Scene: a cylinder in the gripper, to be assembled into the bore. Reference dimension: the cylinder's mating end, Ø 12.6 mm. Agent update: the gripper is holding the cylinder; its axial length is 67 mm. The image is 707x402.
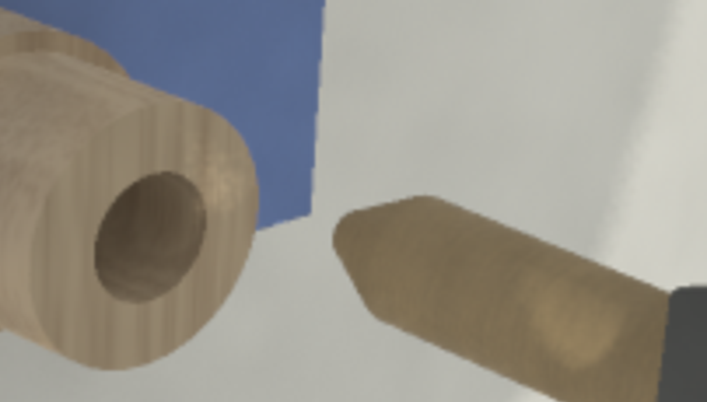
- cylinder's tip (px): (350, 233)
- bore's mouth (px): (152, 238)
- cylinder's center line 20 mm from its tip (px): (514, 304)
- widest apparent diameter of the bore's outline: 140 px
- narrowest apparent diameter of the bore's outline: 101 px
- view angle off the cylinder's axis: 50°
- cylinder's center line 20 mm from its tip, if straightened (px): (524, 302)
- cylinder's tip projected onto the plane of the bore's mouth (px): (231, 186)
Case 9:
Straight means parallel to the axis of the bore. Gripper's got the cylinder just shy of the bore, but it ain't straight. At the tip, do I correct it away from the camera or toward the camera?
Toward
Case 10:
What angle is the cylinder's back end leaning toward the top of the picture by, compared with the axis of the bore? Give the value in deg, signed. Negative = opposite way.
-1
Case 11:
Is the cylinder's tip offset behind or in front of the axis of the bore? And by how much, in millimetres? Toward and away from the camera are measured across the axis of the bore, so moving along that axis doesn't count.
6.6 mm behind
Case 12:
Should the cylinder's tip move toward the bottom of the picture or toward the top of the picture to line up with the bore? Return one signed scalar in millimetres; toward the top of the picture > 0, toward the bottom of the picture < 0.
-7.4
